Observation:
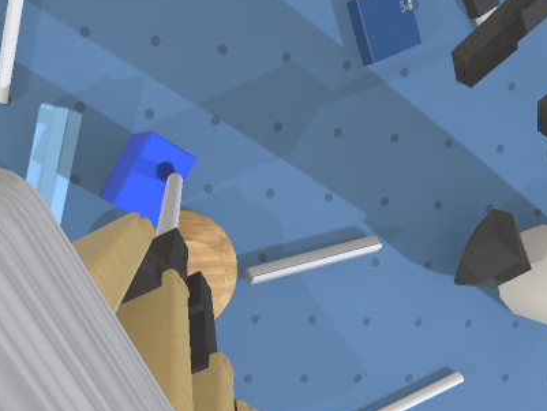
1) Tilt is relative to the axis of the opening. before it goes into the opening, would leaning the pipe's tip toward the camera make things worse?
no

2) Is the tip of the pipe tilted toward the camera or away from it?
away

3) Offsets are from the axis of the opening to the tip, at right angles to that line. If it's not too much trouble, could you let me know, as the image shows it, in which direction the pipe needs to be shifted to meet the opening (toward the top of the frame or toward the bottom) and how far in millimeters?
Toward the top of the frame, 4 mm

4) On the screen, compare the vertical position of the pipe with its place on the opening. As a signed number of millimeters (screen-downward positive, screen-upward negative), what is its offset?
+4 mm

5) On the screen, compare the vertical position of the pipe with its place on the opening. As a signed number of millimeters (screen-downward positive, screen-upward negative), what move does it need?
-4 mm

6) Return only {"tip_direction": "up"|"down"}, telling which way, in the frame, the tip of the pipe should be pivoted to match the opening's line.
{"tip_direction": "down"}

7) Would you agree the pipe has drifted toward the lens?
No

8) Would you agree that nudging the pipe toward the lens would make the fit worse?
No
